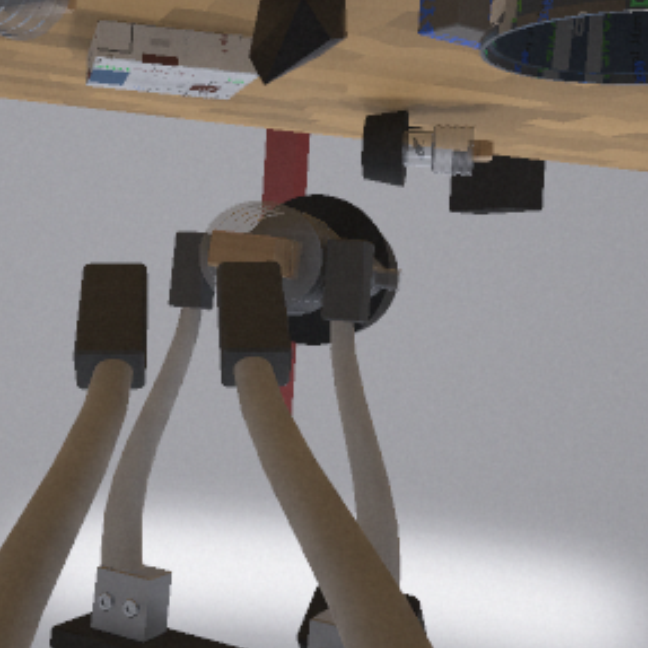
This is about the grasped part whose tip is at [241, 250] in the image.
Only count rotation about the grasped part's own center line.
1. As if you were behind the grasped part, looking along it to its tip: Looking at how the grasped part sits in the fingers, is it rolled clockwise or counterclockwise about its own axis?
Counterclockwise
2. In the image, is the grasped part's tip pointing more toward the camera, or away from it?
Toward
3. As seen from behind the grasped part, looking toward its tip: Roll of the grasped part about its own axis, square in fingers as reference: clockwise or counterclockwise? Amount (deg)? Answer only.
4 deg counterclockwise
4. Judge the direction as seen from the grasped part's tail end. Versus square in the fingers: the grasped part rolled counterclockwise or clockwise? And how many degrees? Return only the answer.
4 deg counterclockwise
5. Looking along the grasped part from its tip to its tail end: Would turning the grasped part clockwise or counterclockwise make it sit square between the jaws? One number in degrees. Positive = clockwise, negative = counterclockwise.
-4
